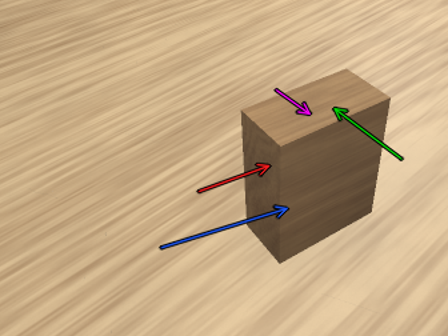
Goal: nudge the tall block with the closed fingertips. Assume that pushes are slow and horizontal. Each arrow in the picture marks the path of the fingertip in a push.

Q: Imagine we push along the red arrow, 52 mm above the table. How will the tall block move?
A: It slides along with almost no turn.
